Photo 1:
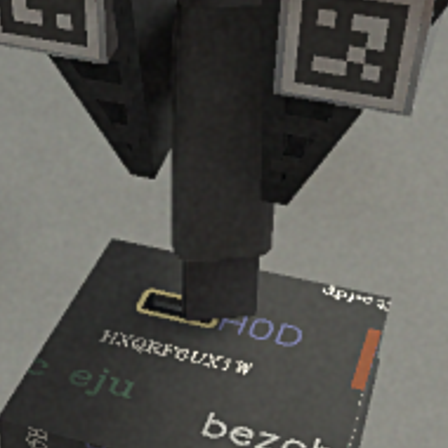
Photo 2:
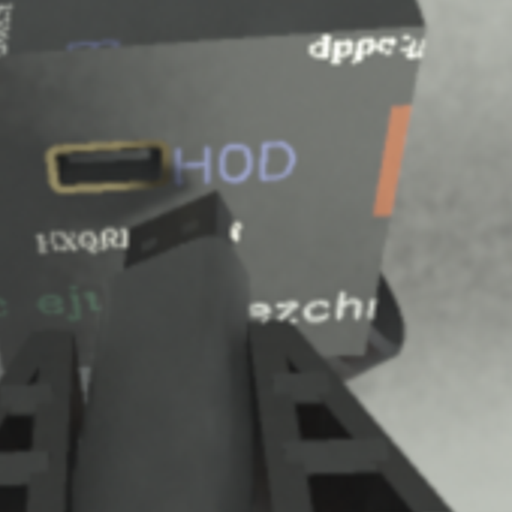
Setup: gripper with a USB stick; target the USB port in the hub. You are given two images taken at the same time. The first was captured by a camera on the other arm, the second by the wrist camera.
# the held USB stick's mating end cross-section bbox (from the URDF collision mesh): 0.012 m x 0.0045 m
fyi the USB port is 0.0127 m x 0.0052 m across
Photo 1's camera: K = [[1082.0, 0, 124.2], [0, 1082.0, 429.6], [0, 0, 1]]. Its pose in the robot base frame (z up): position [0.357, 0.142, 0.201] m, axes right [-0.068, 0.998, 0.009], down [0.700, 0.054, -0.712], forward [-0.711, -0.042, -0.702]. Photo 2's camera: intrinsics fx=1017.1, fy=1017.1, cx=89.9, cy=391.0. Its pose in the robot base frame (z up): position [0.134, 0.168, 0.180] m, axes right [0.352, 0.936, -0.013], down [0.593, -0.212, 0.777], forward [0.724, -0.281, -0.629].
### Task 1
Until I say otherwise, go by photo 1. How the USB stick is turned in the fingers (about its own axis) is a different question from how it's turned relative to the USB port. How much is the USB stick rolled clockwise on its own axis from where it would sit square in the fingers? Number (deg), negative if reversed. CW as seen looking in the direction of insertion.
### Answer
-27

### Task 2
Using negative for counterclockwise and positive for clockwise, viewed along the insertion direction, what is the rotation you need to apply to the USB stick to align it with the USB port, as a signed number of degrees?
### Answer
+27°

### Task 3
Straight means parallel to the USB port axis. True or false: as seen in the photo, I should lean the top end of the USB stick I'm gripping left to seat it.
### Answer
False

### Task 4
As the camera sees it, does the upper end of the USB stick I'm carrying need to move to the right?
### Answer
Yes

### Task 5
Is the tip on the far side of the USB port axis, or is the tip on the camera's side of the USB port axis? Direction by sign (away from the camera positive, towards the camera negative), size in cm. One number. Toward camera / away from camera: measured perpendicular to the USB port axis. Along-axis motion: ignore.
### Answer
-0.69

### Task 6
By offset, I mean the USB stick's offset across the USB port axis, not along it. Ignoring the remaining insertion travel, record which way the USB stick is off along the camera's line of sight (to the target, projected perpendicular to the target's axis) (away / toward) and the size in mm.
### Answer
Toward, 6.9 mm

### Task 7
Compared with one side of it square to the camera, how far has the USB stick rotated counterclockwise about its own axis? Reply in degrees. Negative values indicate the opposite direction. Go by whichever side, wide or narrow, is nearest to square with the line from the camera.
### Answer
12

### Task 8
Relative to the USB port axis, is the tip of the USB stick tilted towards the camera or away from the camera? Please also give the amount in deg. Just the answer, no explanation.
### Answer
Towards, 9 deg

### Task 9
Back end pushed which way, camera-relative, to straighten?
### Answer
Toward the camera.

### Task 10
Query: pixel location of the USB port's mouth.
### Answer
[179, 308]

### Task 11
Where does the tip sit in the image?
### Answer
[218, 313]

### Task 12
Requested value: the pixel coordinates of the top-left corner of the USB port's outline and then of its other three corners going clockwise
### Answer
[150, 291], [218, 307], [210, 325], [140, 309]

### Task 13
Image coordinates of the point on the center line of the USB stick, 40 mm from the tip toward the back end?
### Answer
[226, 72]

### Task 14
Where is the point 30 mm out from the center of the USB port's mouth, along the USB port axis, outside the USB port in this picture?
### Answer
[188, 155]

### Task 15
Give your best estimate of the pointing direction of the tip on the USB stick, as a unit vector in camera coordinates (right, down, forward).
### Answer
[0.02, 0.81, 0.58]

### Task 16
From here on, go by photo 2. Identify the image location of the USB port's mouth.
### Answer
[109, 166]

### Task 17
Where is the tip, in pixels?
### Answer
[180, 222]

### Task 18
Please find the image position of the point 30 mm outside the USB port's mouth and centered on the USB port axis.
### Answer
[108, 357]

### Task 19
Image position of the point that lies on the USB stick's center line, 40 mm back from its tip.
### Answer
[162, 470]

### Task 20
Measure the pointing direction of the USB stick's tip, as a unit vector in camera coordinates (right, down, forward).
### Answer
[0.10, -0.68, 0.72]

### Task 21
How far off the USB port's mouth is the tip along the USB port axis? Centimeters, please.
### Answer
0.49 cm

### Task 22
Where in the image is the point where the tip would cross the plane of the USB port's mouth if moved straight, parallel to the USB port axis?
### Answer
[178, 195]

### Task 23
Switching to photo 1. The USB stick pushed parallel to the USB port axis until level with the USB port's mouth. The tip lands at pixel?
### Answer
[216, 335]

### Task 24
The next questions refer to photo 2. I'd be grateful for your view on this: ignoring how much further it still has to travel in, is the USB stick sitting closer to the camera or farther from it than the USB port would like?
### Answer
farther

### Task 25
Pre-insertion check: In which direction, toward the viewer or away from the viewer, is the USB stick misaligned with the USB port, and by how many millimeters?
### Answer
Away from the viewer, 4.9 mm

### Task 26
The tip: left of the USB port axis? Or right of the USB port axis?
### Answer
Right

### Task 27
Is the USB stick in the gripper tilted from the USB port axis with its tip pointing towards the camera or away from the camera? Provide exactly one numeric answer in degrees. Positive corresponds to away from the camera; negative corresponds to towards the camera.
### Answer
8

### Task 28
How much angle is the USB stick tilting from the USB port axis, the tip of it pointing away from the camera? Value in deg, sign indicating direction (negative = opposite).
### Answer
8
